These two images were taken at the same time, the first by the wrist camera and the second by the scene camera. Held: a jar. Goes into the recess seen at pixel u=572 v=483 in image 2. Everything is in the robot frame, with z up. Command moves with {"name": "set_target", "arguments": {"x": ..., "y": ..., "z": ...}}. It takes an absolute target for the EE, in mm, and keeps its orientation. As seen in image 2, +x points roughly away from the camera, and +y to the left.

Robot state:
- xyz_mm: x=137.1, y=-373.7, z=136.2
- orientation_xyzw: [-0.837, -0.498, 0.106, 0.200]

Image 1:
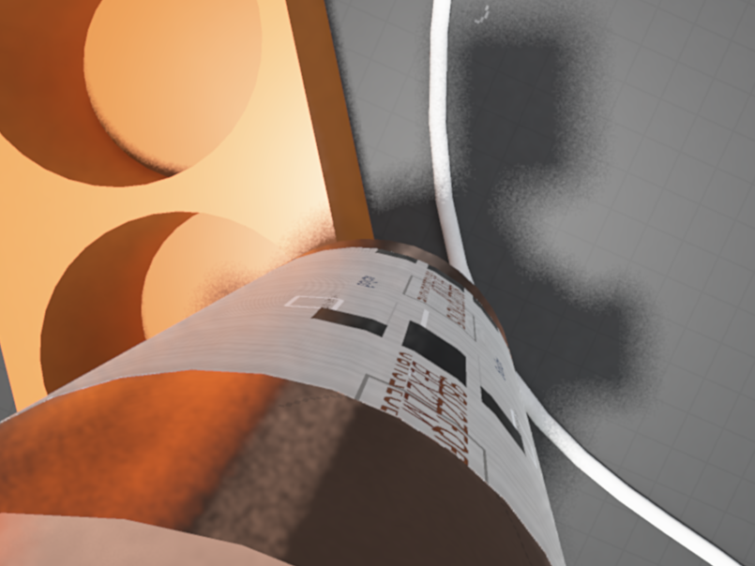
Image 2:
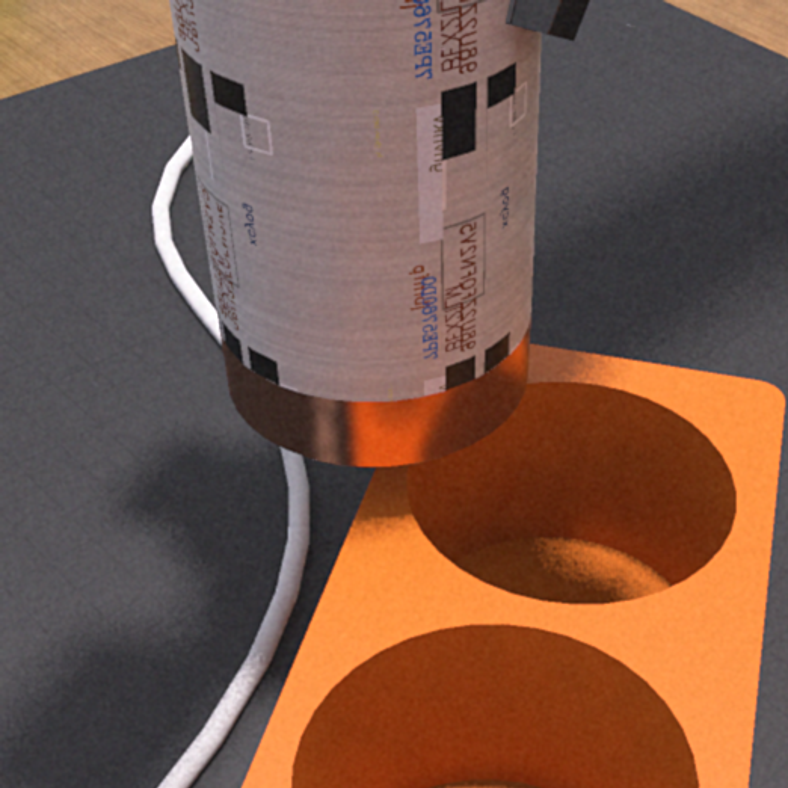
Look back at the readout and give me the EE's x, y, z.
x=137.1, y=-373.7, z=136.2
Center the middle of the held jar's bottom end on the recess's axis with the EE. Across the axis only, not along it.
{"name": "set_target", "arguments": {"x": 115.8, "y": -410.1, "z": 136.2}}
